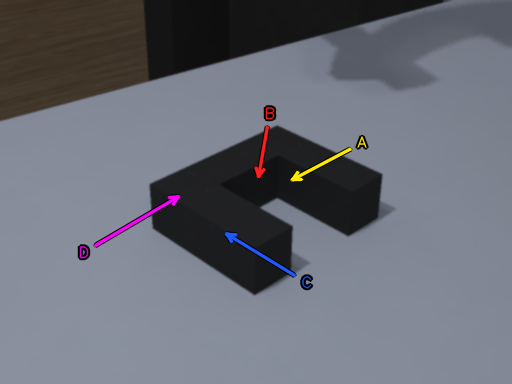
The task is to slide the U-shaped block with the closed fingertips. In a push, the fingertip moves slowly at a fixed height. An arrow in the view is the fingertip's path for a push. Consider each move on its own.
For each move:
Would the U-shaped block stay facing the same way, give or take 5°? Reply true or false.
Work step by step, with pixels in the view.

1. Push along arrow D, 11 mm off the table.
Center of mass: (259, 197)
Path: (95, 245) to (178, 196)
Looking along the push, its line passes 41 mm left of the center of mass.
Pushing on the left turns it clockwise.
Answer: false

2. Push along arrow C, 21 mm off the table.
Center of mass: (259, 197)
Path: (294, 275) to (226, 234)
Looking along the push, its line passes 45 mm left of the center of mass.
Pushing on the left turns it clockwise.
Answer: false
